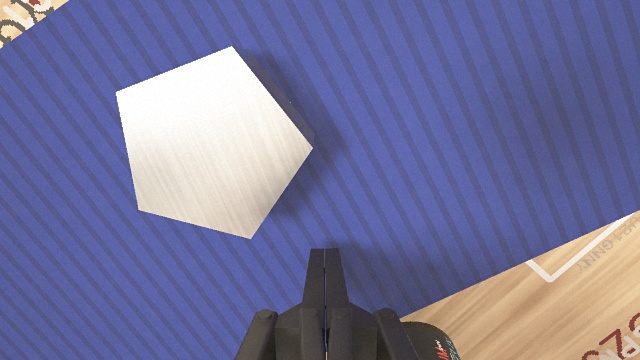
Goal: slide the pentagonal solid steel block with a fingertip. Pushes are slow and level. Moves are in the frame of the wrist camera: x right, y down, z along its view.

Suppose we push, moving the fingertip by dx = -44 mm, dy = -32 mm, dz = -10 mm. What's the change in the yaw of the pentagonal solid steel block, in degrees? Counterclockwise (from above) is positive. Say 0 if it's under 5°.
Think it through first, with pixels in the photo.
The push goes from [324, 268] to [227, 200].
In the photo, it goes mostly left.
The center of mass is at [220, 143].
The push's line passes below the center of mass.
Pushing left, below the center of mass, turns it clockwise.
Answer: -23
